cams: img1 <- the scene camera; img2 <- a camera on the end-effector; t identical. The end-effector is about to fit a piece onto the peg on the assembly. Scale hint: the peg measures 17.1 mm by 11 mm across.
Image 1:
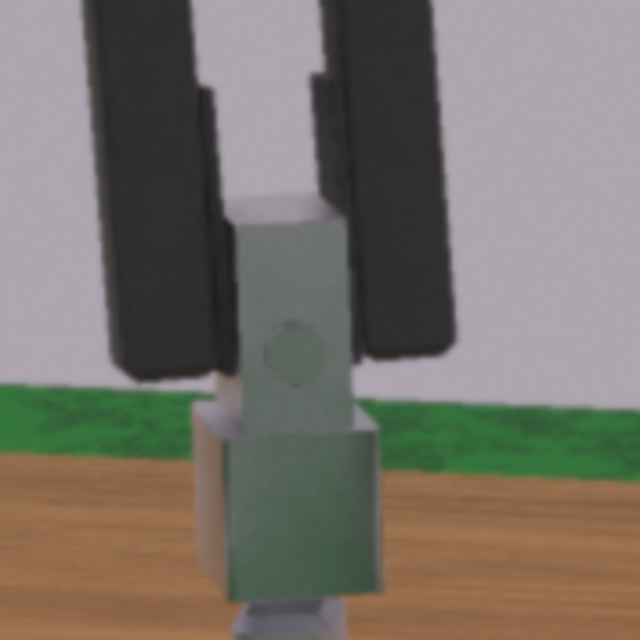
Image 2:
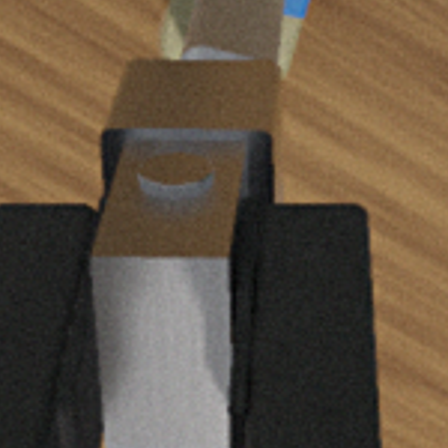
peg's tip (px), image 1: (288, 601)
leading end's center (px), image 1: (290, 578)
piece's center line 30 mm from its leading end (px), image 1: (279, 301)
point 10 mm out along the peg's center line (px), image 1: (284, 509)
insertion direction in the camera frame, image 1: [0.04, 0.98, 0.19]
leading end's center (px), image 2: (206, 154)
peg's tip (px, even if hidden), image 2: (213, 127)
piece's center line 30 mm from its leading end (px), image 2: (177, 297)
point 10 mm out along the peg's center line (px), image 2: (205, 167)
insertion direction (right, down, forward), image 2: [0.02, -0.45, 0.89]
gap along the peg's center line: 1.9 mm
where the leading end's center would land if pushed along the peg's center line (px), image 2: (207, 146)
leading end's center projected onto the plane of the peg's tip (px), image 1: (291, 595)

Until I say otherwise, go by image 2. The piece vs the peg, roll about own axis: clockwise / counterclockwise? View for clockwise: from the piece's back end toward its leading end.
counterclockwise

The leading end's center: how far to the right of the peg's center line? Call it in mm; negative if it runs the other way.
-0.2

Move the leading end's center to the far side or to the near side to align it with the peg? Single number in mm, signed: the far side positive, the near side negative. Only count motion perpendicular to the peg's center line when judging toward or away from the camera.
-2.5
